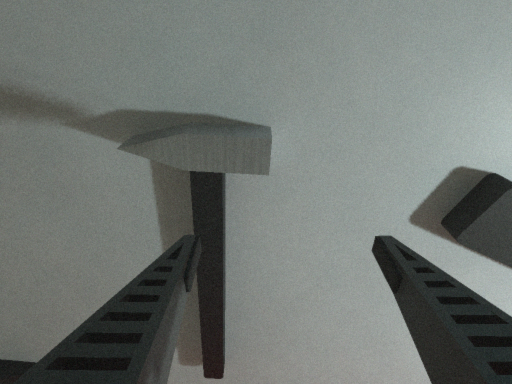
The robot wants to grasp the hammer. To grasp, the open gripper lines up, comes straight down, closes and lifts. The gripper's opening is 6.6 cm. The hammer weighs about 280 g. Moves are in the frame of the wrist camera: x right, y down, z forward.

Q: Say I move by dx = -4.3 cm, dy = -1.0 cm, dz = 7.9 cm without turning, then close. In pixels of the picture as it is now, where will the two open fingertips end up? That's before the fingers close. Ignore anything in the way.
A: (160, 206) and (259, 206)

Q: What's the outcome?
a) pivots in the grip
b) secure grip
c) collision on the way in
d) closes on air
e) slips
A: b
